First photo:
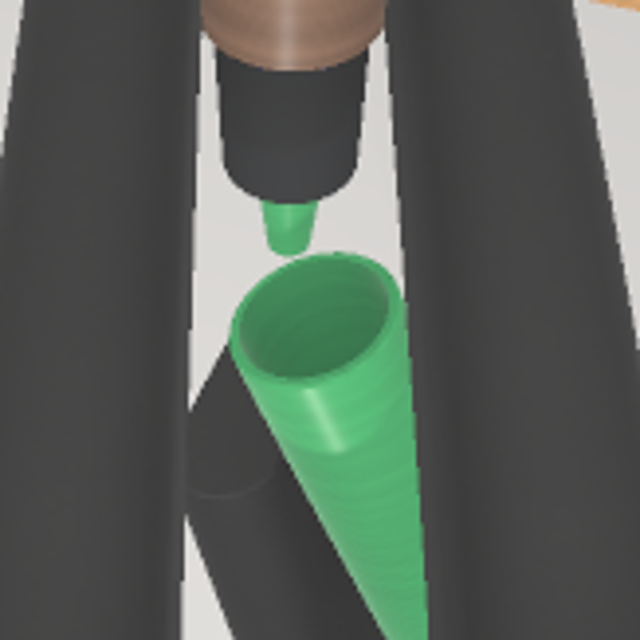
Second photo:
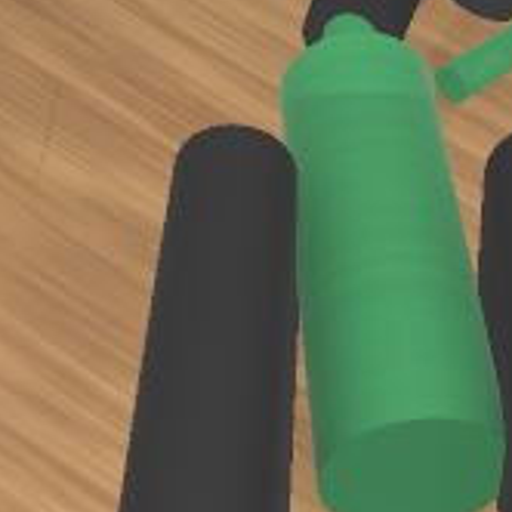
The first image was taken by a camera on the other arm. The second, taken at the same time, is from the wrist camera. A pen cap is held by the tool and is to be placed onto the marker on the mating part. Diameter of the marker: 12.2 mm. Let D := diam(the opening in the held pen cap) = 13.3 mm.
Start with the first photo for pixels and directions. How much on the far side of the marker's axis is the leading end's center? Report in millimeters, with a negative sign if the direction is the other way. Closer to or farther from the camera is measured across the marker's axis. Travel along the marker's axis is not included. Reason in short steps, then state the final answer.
The first photo: leading end at x=313, y=317, marker at x=288, y=240
The second photo: leading end at x=355, y=90, marker at x=329, y=90
Let g be the gap along the axis, d the offset away from the first photo's camera, and s the offset to the right in the first photo
s ≈ 2.2 mm
In the first photo it looks 6.5 mm out along the axis: 0.67 g - 0.74 d + 0.01 s = 6.5
In the second photo it looks -0.9 mm out along the axis: 0.6 g + 0.8 d + 0.02 s = -0.9
Solving: g = 4.6 mm, d = -4.6 mm
Final answer: -4.6
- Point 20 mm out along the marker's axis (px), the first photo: x=286, y=382
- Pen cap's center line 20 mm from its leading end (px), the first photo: x=377, y=450
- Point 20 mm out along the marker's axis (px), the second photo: x=282, y=209
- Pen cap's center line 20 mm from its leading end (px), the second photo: x=377, y=231
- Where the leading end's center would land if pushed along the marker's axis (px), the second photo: x=364, y=65
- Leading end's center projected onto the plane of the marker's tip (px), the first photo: x=314, y=282

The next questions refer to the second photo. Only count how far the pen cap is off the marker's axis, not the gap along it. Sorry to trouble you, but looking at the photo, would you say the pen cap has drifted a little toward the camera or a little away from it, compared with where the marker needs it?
toward
